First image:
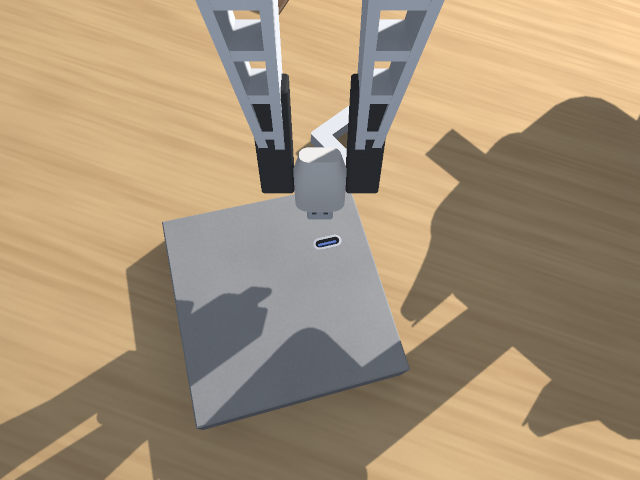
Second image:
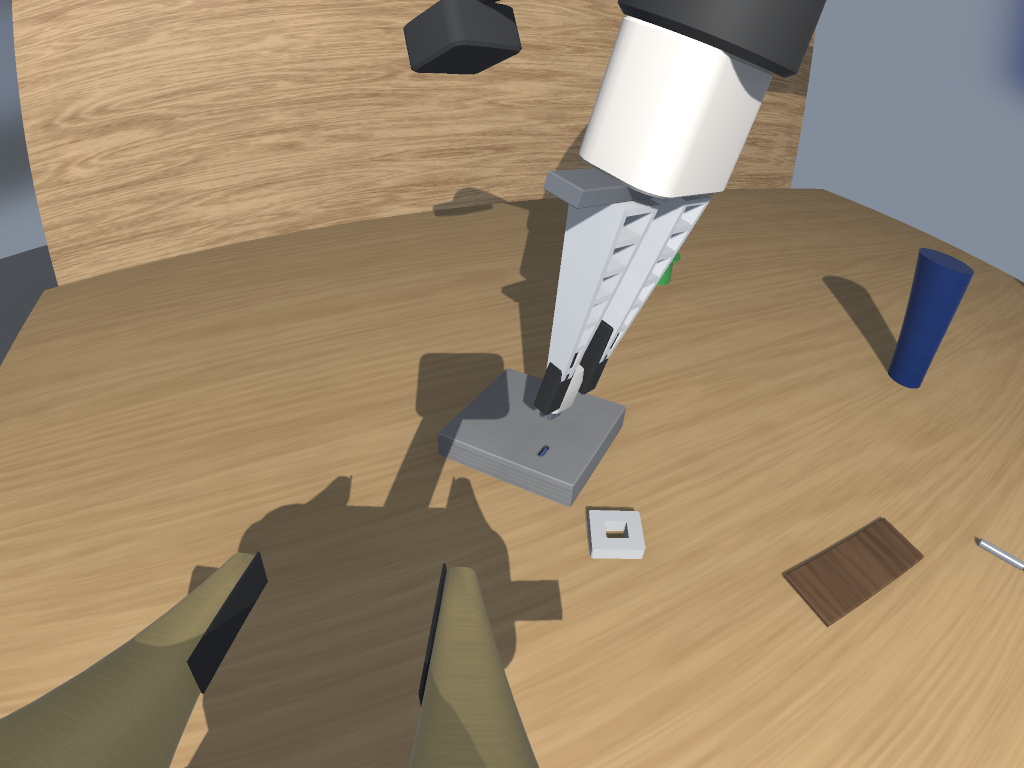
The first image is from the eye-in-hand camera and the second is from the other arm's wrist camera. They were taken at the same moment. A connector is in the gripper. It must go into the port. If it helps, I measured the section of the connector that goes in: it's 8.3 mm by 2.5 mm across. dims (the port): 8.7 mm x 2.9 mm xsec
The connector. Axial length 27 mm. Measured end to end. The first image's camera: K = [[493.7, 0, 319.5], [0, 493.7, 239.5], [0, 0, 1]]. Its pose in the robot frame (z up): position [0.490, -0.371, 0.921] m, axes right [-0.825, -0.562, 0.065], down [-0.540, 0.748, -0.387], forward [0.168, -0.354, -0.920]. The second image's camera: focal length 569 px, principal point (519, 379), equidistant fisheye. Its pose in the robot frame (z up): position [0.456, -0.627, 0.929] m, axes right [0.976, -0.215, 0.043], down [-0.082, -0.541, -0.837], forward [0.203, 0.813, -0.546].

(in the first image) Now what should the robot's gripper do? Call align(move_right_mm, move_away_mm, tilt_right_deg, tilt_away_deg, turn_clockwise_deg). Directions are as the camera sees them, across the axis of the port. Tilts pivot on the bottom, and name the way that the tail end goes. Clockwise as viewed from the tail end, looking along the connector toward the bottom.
align(4.0, -0.3, 6, -13, -16)
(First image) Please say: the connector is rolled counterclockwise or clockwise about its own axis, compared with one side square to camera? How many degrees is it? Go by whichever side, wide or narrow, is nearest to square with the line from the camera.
0 degrees
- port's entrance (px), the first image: (327, 242)
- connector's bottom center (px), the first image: (320, 217)
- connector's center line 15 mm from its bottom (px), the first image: (320, 185)
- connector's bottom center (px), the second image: (553, 416)
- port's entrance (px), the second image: (543, 451)
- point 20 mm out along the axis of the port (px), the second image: (546, 416)
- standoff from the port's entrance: 18.5 mm
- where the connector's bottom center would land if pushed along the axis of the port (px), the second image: (550, 448)
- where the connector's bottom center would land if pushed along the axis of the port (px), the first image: (316, 239)
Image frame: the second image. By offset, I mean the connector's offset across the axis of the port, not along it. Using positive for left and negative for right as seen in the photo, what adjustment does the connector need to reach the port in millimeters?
+3.1 mm
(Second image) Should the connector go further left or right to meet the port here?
left
